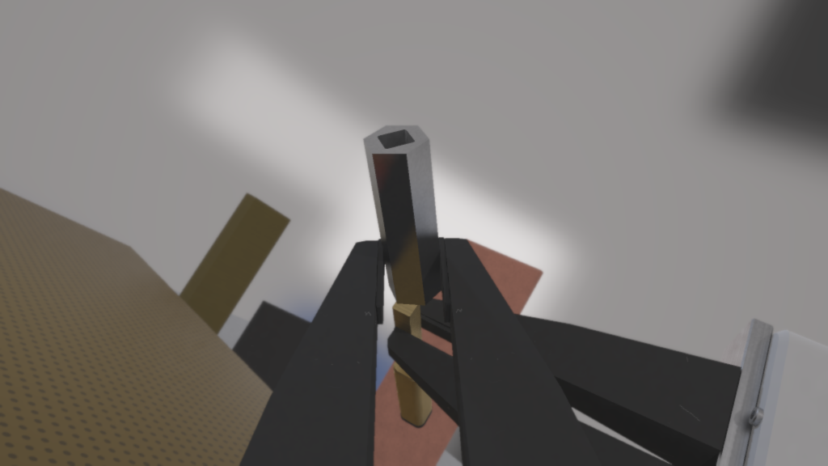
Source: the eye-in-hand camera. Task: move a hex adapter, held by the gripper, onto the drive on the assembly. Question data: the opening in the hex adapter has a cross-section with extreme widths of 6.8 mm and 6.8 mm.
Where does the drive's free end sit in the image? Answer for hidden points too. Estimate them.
(405, 304)
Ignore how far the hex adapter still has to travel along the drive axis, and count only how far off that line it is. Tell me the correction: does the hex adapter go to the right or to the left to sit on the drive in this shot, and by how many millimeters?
To the left, 3.1 millimeters
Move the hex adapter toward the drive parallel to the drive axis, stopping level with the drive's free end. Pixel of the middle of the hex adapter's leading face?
(418, 324)
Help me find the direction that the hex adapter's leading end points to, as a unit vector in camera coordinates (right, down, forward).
[0.10, 0.79, 0.60]
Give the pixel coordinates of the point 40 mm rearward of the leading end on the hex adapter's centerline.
(398, 155)
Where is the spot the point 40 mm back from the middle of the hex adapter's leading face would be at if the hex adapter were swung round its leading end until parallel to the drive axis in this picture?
(408, 183)
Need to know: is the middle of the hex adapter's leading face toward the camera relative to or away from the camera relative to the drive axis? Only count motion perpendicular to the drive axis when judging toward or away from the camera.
Toward
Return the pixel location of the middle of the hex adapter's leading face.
(415, 288)
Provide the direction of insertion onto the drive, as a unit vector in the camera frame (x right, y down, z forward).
[0.03, 0.62, 0.78]
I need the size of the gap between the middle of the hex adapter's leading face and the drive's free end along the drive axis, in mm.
19.9 mm
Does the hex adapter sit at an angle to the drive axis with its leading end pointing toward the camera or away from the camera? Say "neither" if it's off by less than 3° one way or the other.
Toward
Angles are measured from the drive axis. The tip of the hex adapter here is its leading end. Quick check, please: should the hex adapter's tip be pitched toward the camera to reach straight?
No
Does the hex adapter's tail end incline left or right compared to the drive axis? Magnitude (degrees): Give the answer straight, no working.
Left, 3°
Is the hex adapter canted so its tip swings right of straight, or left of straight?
Right
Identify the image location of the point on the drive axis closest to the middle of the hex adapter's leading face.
(402, 266)
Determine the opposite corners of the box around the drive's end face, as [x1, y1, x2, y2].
[391, 292, 420, 316]
